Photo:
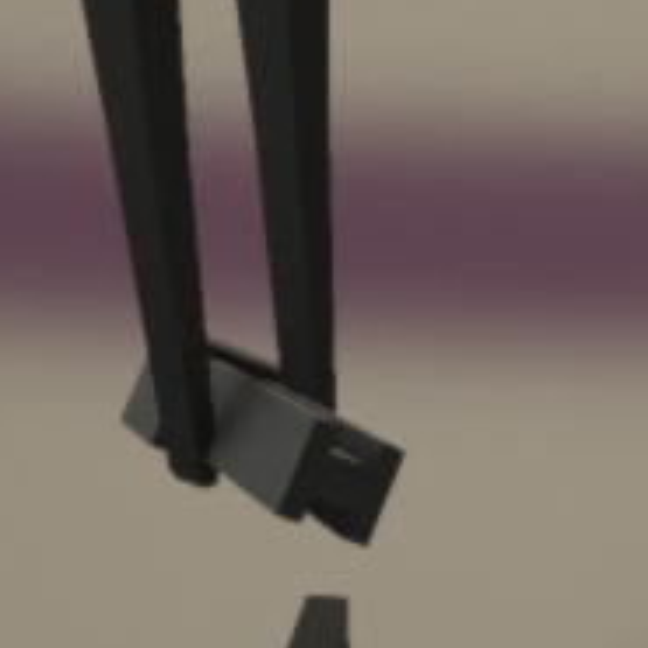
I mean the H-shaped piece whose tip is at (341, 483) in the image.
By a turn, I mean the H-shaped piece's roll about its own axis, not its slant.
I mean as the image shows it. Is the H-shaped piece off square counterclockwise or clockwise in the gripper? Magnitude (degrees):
Clockwise, 32°
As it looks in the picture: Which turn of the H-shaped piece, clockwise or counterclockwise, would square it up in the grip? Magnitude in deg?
Counterclockwise, 32°
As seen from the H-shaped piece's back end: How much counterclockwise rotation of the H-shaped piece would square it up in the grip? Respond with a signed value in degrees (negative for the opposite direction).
-32
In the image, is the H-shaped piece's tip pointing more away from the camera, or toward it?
Toward
